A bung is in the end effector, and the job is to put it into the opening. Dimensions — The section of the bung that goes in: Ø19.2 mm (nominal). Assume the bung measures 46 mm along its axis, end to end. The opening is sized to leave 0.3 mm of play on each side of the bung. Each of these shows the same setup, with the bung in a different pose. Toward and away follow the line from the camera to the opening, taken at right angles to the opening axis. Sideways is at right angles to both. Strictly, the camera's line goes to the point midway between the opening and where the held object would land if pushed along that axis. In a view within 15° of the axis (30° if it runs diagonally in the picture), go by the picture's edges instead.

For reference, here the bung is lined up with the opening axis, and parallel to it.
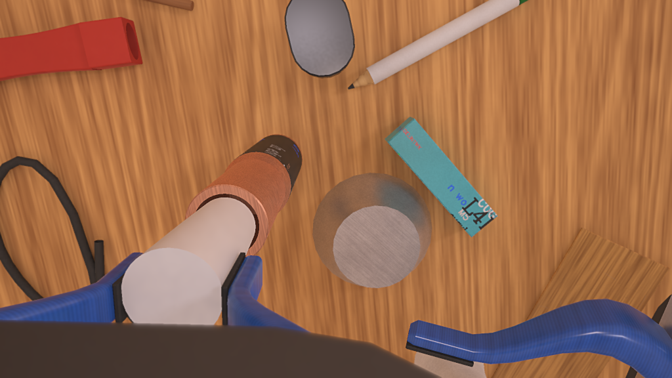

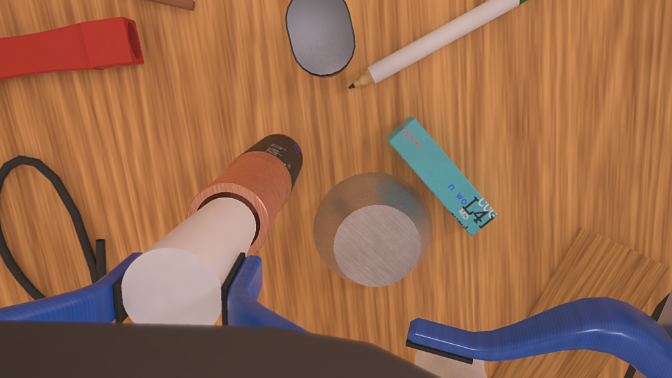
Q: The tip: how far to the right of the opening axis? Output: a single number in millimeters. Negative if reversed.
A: 0.0
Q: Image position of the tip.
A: [226, 225]
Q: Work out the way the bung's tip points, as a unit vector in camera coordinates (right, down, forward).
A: [0.00, -0.23, 0.97]

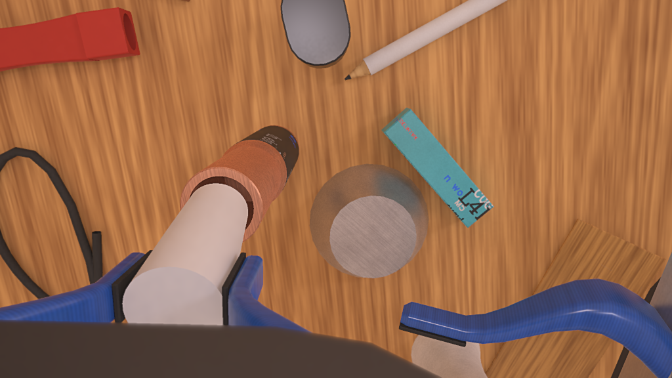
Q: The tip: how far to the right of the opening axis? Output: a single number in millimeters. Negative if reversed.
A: -0.1
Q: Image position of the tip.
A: [218, 210]
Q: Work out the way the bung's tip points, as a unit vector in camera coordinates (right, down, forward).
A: [-0.05, -0.39, 0.92]

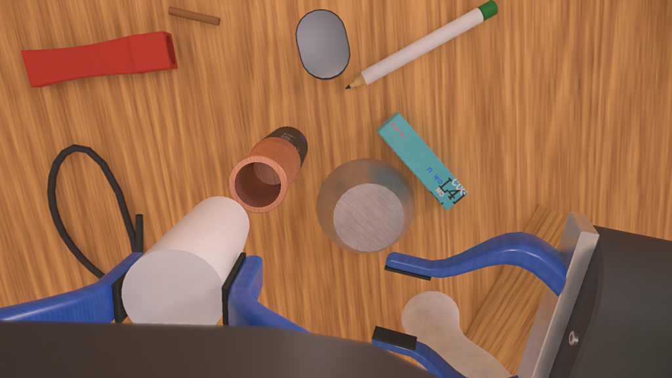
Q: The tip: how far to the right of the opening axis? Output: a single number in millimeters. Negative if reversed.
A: -2.0
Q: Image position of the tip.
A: [219, 224]
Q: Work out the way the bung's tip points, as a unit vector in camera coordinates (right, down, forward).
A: [-0.05, -0.24, 0.97]

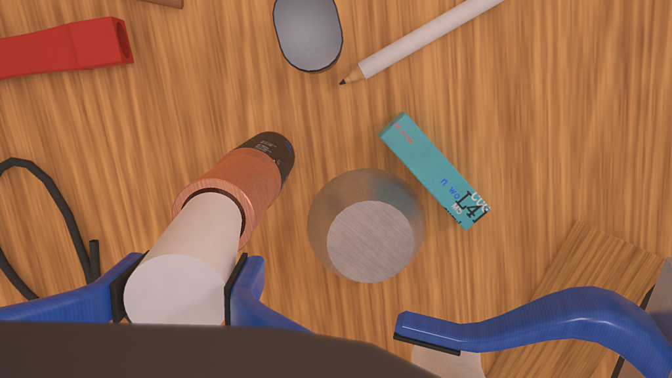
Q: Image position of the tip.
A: [211, 220]
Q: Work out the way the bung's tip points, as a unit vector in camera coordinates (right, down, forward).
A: [-0.11, -0.28, 0.95]

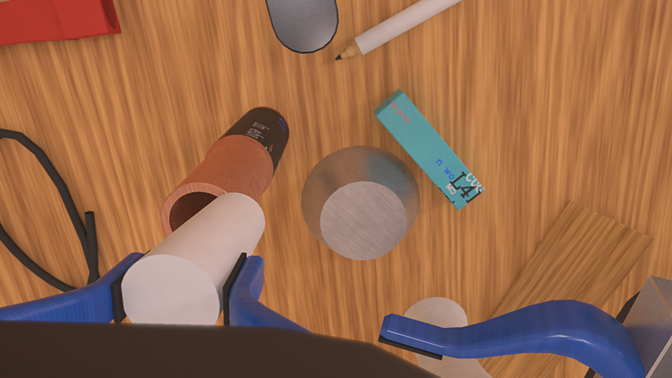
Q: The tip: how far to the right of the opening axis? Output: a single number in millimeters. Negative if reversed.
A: 8.3
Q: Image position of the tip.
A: [236, 220]
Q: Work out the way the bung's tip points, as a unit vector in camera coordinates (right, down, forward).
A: [0.08, -0.28, 0.96]
